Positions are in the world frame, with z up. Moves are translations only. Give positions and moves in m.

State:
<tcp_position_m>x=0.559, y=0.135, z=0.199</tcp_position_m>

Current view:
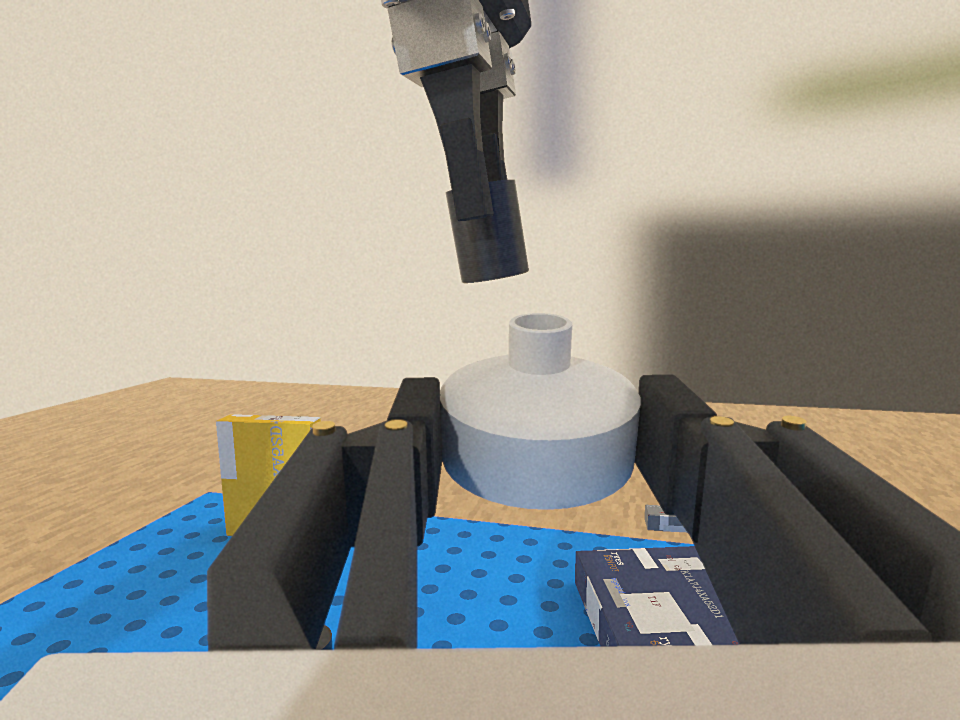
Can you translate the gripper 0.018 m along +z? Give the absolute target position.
x=0.559, y=0.135, z=0.217
